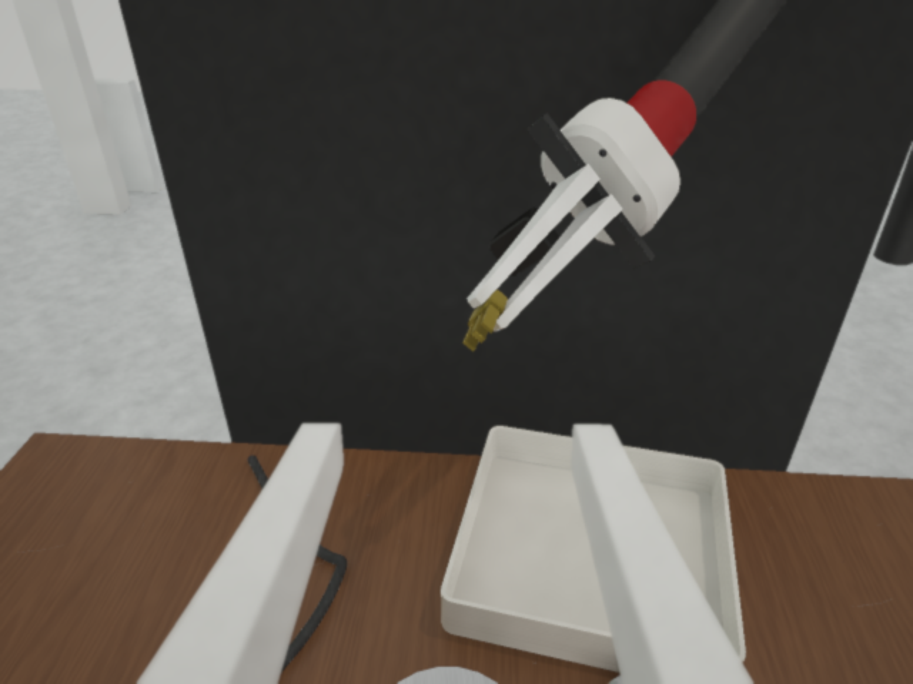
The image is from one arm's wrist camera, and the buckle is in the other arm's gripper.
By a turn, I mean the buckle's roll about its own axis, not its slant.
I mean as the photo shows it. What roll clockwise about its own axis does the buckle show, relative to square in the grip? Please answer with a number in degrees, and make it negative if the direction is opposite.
-10
